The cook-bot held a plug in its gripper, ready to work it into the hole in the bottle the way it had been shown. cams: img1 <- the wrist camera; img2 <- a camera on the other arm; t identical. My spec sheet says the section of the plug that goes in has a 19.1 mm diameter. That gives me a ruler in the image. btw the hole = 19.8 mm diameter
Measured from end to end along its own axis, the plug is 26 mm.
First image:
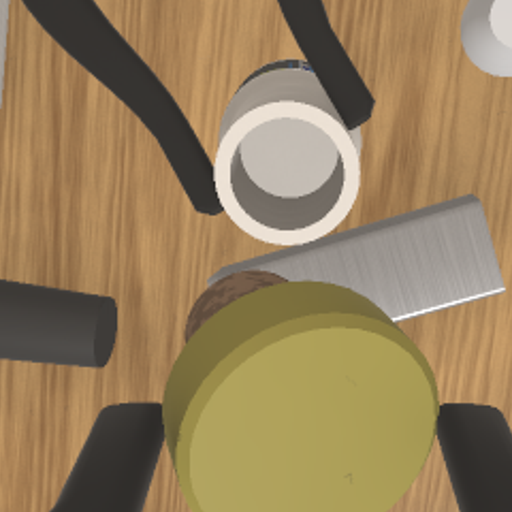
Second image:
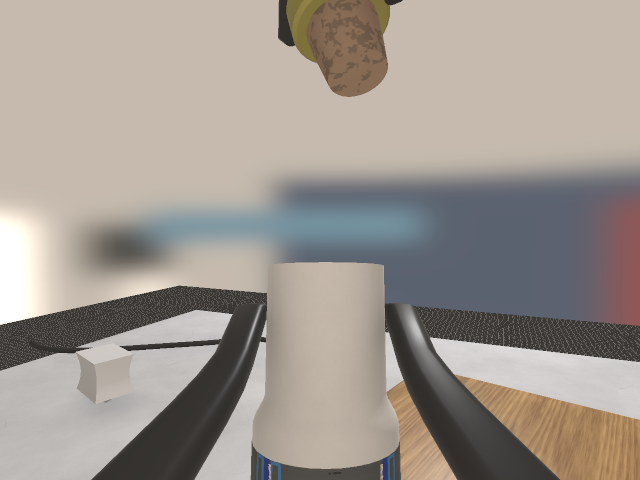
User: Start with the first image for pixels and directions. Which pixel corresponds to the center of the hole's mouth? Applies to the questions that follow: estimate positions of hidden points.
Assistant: (287, 175)
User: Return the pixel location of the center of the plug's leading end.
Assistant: (247, 329)
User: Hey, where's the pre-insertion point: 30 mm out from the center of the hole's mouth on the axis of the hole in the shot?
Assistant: (283, 220)
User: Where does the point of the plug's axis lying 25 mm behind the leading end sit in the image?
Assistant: (314, 440)
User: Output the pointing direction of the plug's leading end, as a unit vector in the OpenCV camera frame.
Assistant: [-0.32, -0.38, 0.87]
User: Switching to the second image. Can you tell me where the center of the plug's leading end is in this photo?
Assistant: (358, 74)
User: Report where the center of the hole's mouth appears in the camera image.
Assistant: (325, 266)
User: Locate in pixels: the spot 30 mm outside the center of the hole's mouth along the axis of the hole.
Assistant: (325, 135)
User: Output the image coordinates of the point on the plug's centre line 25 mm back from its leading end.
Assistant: (334, 5)
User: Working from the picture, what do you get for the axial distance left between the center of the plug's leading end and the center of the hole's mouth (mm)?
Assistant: 48 mm
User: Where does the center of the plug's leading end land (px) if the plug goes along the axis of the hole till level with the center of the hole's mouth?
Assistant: (360, 267)
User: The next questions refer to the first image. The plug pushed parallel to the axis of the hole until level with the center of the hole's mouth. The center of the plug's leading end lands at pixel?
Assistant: (265, 224)
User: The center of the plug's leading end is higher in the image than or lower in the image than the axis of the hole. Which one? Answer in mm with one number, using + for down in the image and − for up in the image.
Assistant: 9
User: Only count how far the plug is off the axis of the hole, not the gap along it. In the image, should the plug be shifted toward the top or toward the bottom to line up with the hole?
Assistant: Toward the top
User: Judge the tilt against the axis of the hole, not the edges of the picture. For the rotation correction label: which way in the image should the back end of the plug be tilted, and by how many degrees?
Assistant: Left, 18°
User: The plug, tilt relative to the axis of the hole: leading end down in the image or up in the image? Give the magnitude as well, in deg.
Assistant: up, 4 deg
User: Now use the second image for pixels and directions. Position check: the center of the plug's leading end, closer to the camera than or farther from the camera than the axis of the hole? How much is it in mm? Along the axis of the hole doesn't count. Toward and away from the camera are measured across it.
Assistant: farther, 6 mm
